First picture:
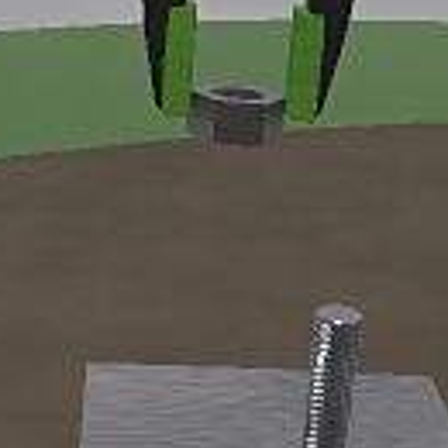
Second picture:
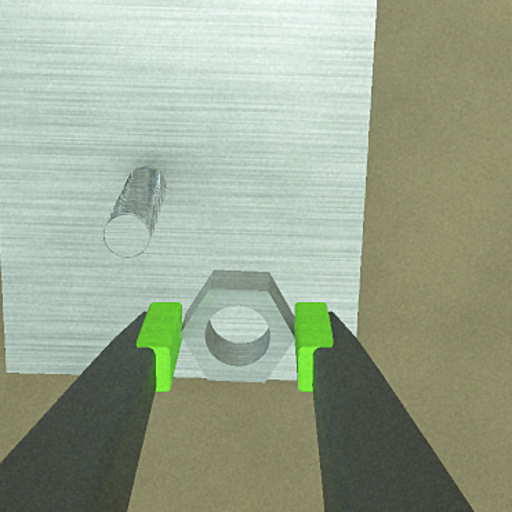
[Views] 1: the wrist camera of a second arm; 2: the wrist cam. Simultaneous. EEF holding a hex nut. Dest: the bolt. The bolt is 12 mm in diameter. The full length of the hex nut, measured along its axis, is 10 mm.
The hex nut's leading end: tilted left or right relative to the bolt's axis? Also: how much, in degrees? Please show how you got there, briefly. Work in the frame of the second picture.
Leading end at (240, 314)
10 mm back along its center line: (237, 335)
If it were straight, that would be at (239, 336)
The difference has a component of 1.5 px left
At about 5.18 px/mm, that's 1.5 / 5.18 = 0.3 mm
Its tail end leans asin(0.3 / 10) = 2° that way, so its leading end points right
So: right, 2°

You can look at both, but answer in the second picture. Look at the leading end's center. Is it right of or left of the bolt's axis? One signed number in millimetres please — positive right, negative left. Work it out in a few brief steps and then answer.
Leading end at (240, 314), bolt at (126, 236)
Gap along the axis ≈ 42.6 mm
Pushed straight on, it lands at (244, 242)
Its miss has a component of 116.5 px right
Scale that way ≈ 4.1 px/mm
Offset = 116.5 / 4.1 = 28.4 mm
So: 28.4

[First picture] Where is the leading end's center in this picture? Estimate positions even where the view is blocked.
(233, 136)

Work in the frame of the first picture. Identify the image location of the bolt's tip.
(339, 313)

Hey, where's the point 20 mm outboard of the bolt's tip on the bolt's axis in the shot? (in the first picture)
(348, 236)

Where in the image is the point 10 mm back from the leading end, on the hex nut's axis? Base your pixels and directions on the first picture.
(238, 94)

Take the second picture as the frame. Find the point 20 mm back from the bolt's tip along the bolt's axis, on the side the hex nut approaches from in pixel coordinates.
(114, 266)

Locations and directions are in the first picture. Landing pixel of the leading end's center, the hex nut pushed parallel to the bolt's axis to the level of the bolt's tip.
(221, 306)

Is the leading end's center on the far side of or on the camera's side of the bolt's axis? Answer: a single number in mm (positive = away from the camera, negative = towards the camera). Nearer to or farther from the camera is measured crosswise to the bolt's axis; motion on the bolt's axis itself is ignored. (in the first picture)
-3.5

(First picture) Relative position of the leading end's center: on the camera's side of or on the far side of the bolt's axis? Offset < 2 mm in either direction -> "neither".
camera's side
